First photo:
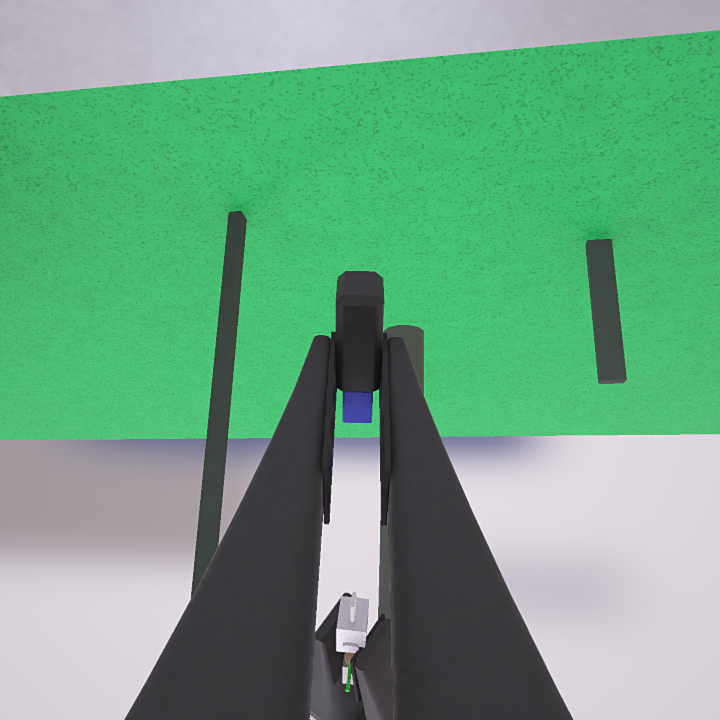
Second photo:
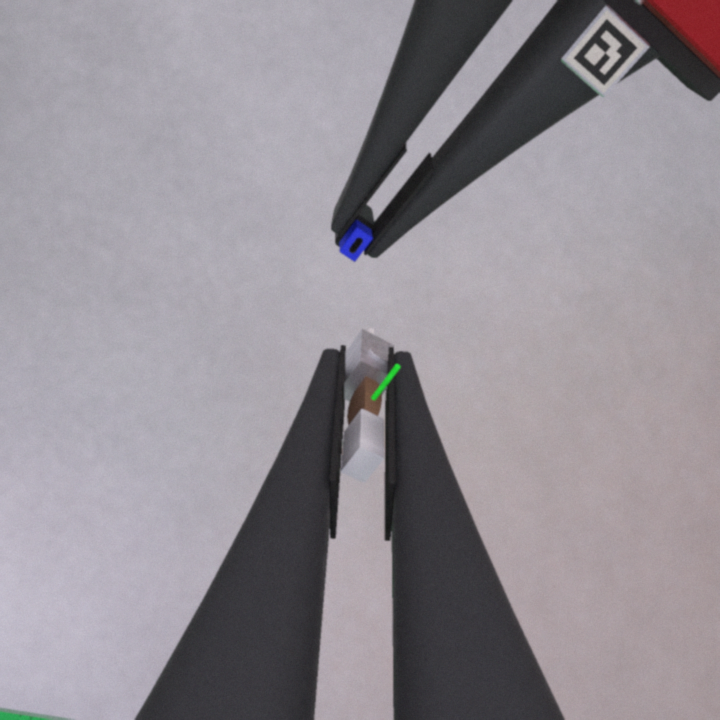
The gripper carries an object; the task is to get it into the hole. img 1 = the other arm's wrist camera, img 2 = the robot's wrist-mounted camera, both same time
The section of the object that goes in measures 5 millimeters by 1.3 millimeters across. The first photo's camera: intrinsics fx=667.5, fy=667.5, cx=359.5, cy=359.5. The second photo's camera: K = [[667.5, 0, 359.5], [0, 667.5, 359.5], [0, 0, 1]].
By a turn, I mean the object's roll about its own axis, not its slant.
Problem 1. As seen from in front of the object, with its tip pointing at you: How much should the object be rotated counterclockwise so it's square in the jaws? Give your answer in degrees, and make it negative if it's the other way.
-29
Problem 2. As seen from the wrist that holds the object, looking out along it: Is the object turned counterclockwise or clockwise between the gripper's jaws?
clockwise
